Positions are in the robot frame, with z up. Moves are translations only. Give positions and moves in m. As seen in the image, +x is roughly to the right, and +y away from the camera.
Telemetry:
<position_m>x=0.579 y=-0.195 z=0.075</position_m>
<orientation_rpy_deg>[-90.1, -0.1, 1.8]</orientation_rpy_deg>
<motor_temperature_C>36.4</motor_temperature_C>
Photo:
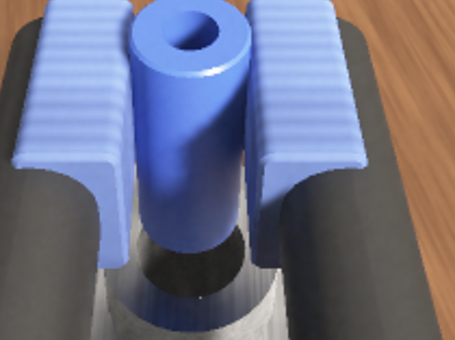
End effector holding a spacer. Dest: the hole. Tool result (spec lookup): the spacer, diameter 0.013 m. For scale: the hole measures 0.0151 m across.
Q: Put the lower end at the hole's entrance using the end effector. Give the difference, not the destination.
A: x=0.000 y=0.000 z=-0.009
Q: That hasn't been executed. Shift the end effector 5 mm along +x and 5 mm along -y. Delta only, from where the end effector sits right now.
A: x=0.005 y=-0.005 z=0.000
